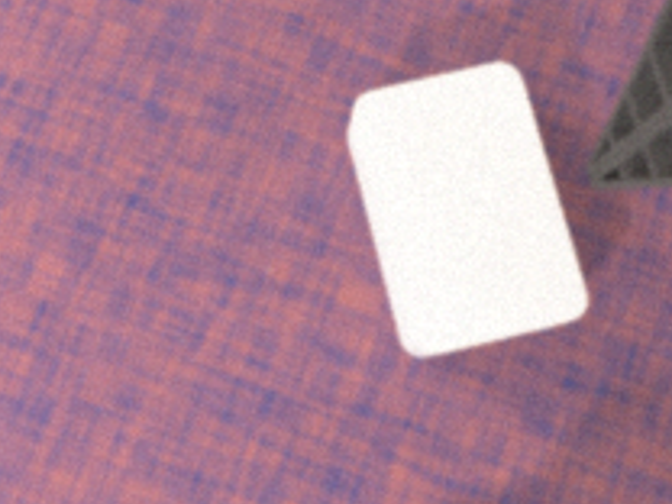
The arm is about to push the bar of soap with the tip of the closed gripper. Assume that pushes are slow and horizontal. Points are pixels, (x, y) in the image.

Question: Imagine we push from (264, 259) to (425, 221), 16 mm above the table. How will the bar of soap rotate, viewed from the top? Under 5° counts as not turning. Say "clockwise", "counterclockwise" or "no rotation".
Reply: no rotation
